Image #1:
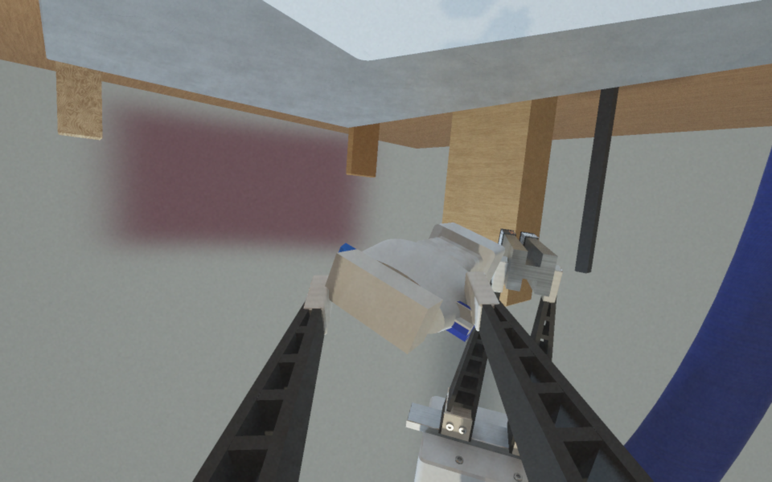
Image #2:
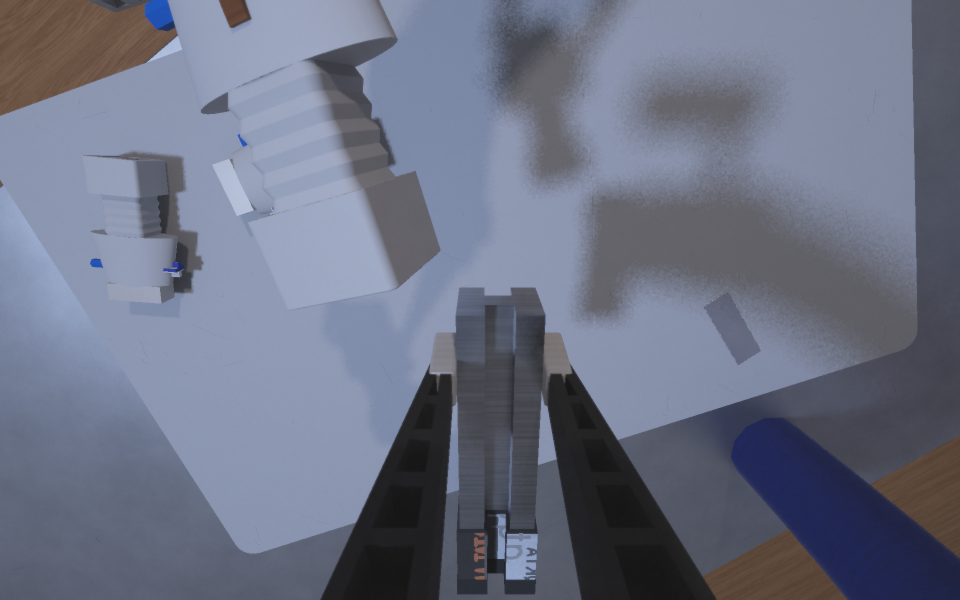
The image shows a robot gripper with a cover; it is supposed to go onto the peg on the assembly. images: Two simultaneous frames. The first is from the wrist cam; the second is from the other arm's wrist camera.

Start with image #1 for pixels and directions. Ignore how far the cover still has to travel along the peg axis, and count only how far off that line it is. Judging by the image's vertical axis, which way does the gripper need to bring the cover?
Down

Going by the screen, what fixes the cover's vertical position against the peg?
Bring it lower

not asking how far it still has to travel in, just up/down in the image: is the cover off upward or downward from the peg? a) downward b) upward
b

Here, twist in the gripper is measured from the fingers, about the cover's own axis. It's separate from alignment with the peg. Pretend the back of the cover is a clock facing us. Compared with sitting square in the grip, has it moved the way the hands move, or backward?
It has moved the way the hands move, 25°.

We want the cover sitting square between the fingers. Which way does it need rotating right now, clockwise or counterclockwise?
It needs rotating counterclockwise, by 25°.

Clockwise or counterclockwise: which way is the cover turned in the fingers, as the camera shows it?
clockwise

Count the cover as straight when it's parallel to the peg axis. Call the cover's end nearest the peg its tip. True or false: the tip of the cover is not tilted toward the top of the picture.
True

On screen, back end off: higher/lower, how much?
Higher, 3°

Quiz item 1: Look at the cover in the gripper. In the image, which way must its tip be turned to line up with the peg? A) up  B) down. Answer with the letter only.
A

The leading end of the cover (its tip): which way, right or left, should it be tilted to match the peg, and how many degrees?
Left, 15°

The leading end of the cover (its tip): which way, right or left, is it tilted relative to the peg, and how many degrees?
Right, 15°

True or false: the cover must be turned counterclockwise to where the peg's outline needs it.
True

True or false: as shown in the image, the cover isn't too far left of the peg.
False

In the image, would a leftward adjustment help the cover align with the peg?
No
